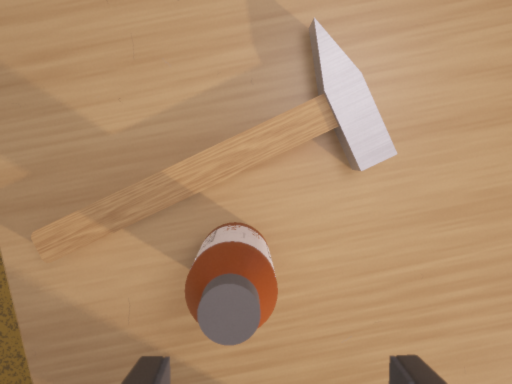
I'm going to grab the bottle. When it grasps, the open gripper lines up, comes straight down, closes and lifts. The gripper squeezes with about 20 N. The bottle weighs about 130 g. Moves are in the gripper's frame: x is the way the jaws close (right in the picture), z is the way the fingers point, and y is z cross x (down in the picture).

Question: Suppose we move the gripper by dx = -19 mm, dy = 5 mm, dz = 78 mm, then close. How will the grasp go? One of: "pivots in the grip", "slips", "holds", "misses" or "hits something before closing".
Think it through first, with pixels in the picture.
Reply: Open fingertips: (156, 310) and (294, 309)
Their height above the table: 117 mm
Way in: clear.
The fingers overlap it by 3 mm from their tips.
Width at the pads: 27 mm
Once gripped, the pads press on it head-on.
Weight: about 130 g
Center of mass: (233, 275), 1 mm horizontally from the middle of where it's gripped
The pads can hold that.
Answer: holds

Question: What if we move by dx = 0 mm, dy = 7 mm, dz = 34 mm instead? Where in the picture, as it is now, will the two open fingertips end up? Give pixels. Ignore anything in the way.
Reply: (185, 357) and (359, 356)

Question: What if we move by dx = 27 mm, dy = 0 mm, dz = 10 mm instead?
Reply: (263, 367) and (464, 366)

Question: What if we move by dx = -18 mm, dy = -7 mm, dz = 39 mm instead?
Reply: (137, 313) and (307, 313)

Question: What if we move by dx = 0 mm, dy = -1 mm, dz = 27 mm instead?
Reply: (182, 343) and (365, 343)
